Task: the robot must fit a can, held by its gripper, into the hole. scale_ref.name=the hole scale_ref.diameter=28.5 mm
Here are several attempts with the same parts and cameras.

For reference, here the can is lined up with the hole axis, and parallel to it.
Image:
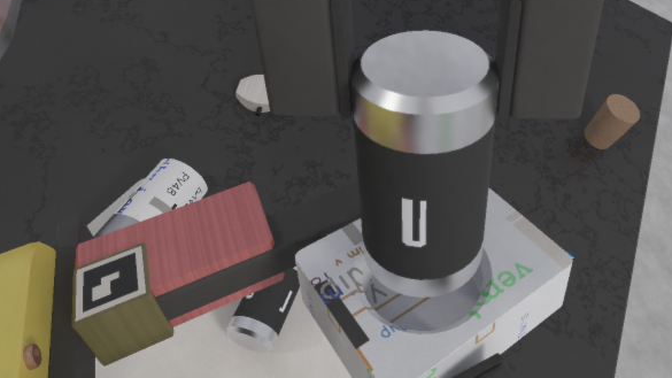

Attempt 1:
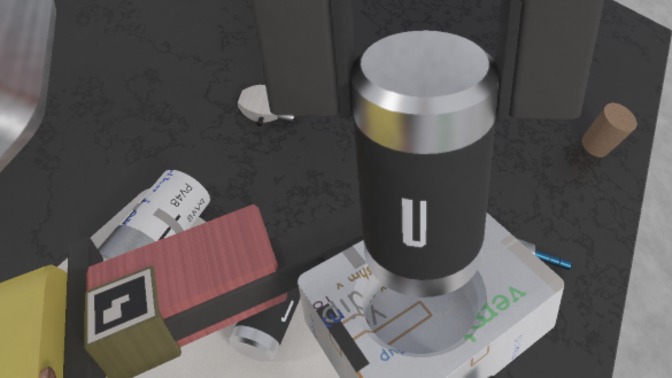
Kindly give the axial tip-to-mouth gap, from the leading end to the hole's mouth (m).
0.0157

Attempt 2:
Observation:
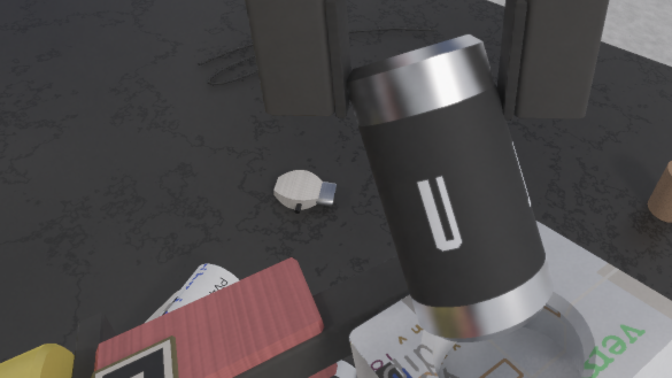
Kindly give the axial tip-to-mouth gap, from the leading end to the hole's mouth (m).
0.0058

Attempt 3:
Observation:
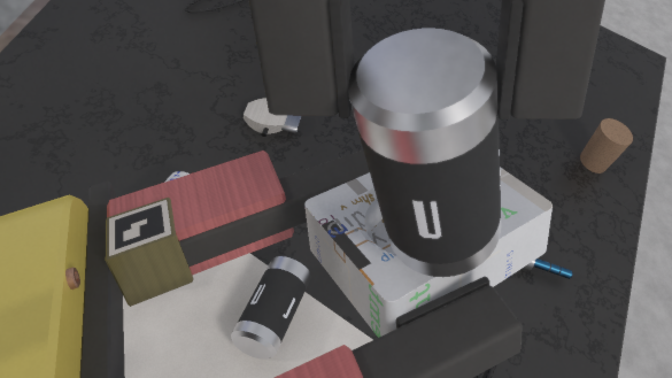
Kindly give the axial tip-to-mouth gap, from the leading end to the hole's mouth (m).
0.0062
